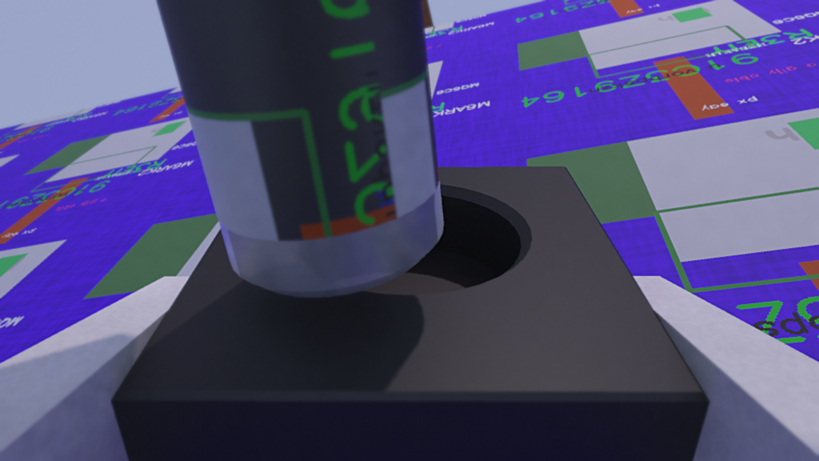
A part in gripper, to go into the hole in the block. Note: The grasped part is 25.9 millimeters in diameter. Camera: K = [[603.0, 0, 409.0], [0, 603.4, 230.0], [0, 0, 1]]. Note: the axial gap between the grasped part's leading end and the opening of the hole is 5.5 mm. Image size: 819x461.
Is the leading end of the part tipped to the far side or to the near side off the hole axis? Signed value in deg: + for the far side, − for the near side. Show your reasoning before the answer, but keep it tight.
If it were straight, the part would be seen about 62° from end-on
It's seen about 63° from end-on
Its back end leans 63 - 62 = 1° to the far side, so its leading end points to the near side
=> -1
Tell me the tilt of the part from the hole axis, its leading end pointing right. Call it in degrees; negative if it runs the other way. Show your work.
Leading end at (340, 248)
20 mm back along its center line: (310, 87)
If it were straight, that would be at (329, 86)
The difference has a component of 19.8 px left
At about 9.27 px/mm, that's 19.8 / 9.27 = 2.1 mm
Its back end leans asin(2.1 / 20) = 6° that way, so its leading end points right
=> +6
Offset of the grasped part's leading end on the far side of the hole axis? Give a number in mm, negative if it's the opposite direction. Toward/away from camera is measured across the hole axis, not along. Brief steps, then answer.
Leading end at (340, 248), hole at (409, 228)
Gap along the axis ≈ 5.5 mm
Pushed straight in, it lands at (342, 286)
Its miss has a component of 54.9 px to the near side
Scale that way ≈ 3.52 px/mm
Offset = 54.9 / 3.52 = 15.6 mm
=> -15.6
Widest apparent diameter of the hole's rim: 224 px
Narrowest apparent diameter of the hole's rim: 102 px
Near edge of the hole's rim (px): (417, 288)
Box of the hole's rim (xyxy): [298, 186, 521, 287]
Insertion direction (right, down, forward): [0.01, 0.89, 0.45]
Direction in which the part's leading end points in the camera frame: [0.11, 0.89, 0.44]
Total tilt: 6°
